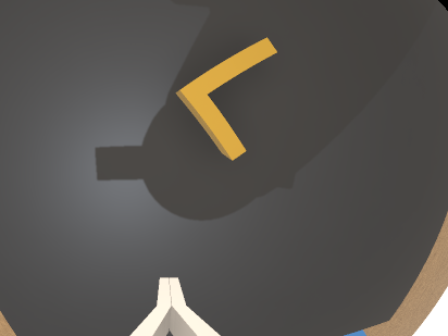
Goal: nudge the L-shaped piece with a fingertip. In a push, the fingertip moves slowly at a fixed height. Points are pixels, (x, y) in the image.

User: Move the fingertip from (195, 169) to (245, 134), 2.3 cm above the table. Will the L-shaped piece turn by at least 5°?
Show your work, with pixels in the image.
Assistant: In the image, it goes mostly right.
The center of mass is at (221, 91).
The push's line passes below the center of mass.
Pushing right, below the center of mass, turns it counterclockwise.
Answer: Yes
